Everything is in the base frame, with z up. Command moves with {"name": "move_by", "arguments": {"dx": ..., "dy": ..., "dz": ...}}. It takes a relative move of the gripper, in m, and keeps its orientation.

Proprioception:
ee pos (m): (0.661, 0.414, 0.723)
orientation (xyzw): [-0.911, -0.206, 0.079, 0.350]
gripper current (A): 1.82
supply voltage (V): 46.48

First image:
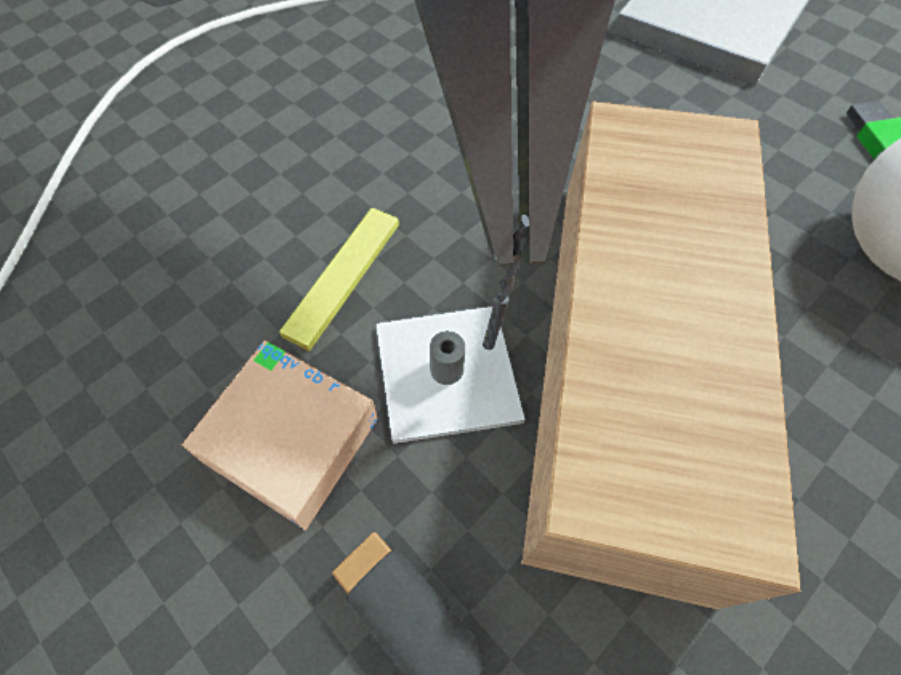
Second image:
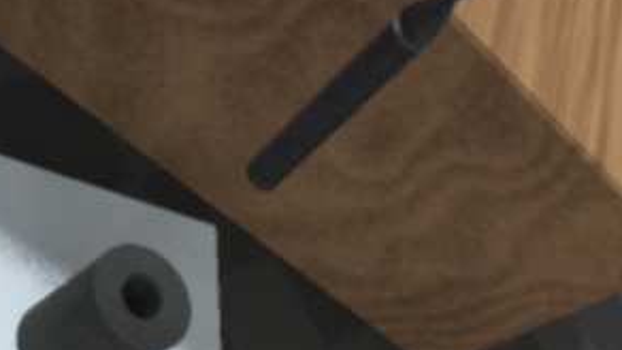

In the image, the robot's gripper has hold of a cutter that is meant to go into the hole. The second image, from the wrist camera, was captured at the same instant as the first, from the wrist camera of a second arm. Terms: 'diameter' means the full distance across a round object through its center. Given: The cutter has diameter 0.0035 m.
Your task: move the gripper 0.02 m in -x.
{"name": "move_by", "arguments": {"dx": -0.020, "dy": 0.000, "dz": 0.000}}
